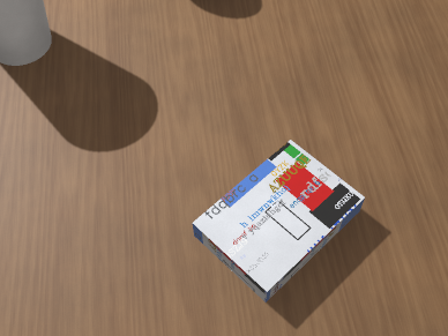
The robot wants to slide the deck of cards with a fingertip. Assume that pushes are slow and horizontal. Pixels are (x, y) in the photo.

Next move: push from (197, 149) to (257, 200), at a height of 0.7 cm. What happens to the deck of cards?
It slides along with almost no turn.
